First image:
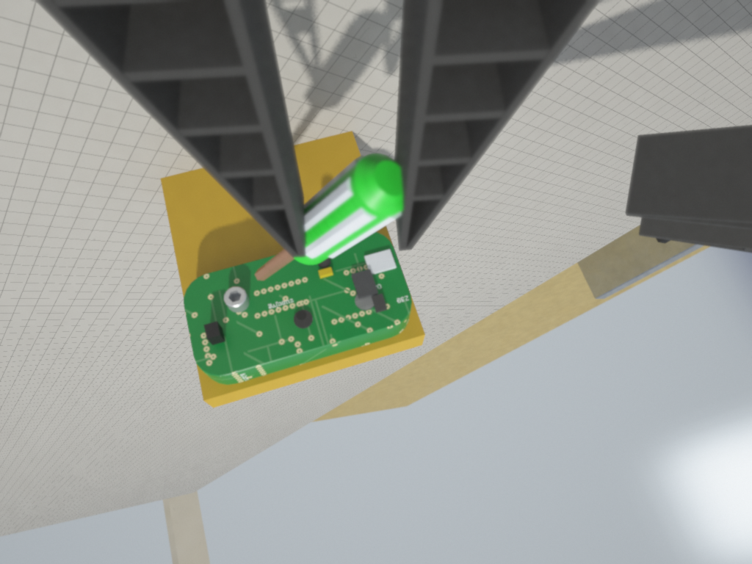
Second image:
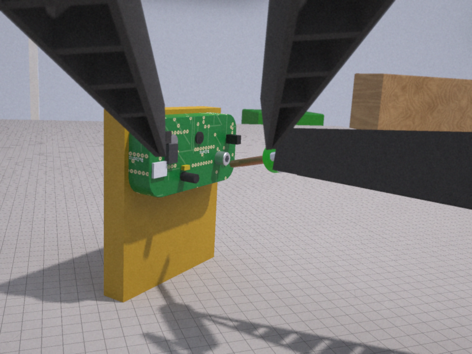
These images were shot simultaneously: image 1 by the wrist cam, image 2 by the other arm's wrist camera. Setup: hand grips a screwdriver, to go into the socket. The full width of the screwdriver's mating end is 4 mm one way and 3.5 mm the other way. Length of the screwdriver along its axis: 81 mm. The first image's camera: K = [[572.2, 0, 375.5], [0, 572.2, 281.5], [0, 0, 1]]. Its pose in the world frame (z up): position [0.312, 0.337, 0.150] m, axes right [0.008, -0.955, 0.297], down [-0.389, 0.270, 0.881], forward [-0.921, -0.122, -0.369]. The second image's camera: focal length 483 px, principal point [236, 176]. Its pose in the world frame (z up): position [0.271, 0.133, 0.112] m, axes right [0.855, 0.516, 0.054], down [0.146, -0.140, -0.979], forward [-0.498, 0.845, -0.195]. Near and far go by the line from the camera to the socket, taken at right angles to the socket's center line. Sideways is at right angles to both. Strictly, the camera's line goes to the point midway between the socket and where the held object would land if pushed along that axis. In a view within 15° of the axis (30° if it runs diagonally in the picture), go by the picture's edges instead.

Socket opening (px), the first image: [234, 296]
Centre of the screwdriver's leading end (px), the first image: [260, 275]
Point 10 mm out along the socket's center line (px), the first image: [228, 284]
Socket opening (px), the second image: [227, 159]
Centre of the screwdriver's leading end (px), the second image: [232, 164]
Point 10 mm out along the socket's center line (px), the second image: [242, 161]
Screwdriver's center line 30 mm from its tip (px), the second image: [264, 159]
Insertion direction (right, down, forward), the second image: [-0.85, -0.15, 0.50]
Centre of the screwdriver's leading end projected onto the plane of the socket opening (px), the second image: [216, 161]
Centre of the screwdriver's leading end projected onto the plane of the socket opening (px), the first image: [265, 287]
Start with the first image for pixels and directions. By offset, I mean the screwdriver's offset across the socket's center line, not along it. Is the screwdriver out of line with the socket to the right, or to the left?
right
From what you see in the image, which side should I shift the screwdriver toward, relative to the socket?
The left
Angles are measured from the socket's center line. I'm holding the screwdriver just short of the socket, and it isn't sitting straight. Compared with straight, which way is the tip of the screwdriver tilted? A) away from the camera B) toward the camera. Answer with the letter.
A
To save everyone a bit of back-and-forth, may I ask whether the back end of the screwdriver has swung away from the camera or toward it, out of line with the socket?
Toward
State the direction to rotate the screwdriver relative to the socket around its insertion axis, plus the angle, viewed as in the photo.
counterclockwise, 13°
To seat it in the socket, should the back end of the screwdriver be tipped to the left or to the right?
left
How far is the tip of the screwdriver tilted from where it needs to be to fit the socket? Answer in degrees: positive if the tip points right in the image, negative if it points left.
-22°
